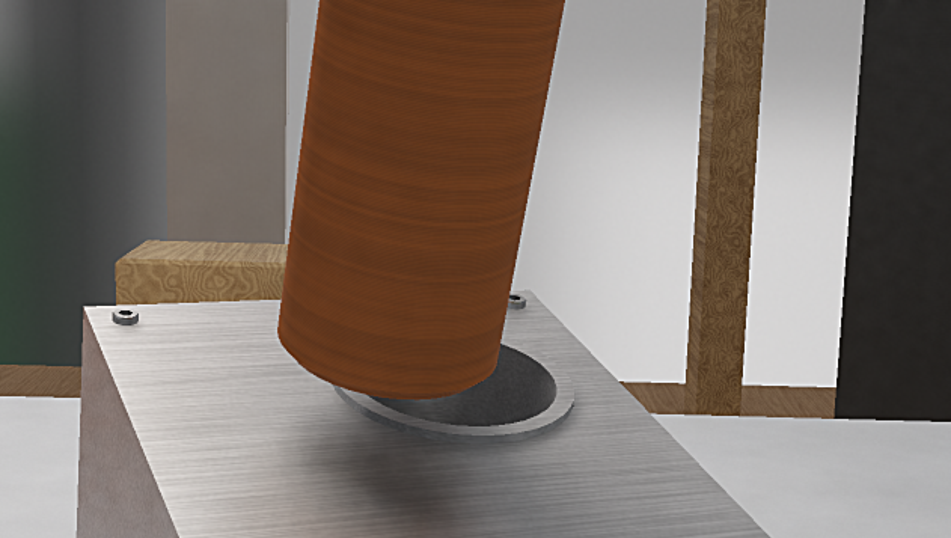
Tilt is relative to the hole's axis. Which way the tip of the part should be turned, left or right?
It should be turned to the right.
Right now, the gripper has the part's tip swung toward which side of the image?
Left
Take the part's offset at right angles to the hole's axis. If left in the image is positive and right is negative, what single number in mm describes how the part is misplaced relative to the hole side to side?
+10 mm
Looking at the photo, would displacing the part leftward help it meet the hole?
No
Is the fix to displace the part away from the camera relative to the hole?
Yes
